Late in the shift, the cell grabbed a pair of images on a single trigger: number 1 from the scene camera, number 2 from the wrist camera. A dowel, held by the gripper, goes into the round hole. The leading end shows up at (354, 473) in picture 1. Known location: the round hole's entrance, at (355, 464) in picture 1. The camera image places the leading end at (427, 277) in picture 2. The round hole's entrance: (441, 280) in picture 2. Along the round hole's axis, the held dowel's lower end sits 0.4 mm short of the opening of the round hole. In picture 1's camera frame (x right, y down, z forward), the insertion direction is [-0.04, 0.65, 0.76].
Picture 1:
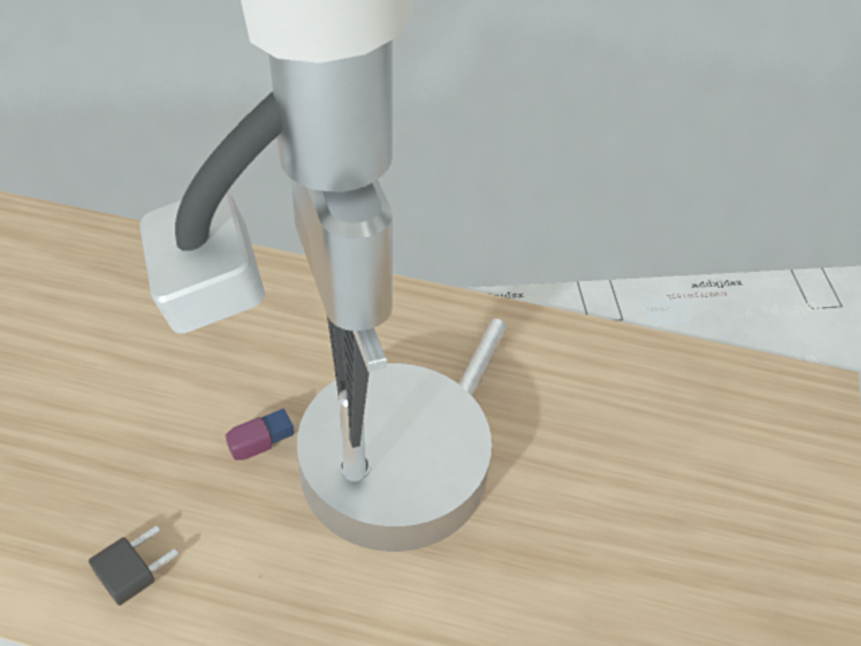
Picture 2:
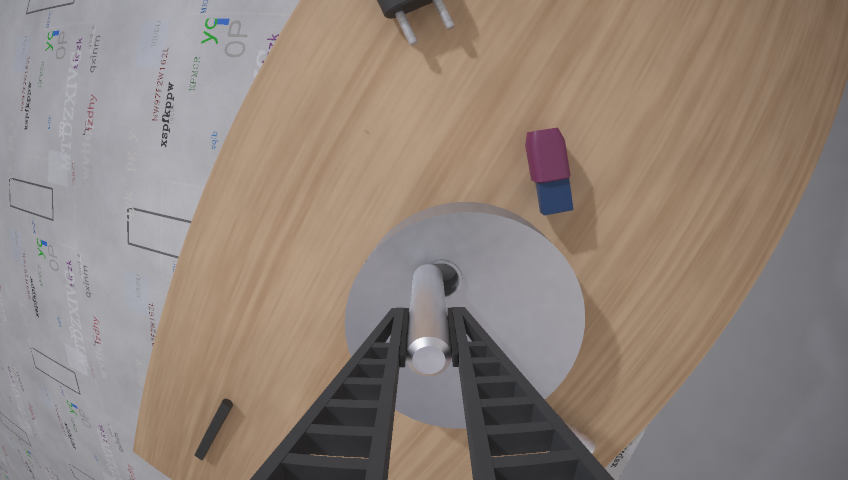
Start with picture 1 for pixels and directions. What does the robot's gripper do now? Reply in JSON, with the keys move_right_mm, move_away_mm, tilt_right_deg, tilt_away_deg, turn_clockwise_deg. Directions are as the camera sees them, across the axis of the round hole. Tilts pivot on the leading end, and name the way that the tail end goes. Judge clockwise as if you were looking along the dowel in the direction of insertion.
{"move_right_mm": 0.4, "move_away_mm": 6.2, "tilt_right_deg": 1, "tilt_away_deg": -3, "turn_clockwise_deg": 0}
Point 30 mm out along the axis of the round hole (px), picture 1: (354, 435)
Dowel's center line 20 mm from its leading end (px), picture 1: (353, 453)
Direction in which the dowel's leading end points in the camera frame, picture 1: [-0.03, 0.69, 0.73]
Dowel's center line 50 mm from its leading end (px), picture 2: (428, 327)
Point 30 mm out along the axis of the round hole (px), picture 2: (440, 307)
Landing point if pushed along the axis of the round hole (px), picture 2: (427, 276)
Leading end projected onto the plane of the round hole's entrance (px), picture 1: (354, 474)

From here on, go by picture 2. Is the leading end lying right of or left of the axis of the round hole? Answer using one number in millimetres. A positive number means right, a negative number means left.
-6.0

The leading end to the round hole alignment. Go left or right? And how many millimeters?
Right, 6.0 mm
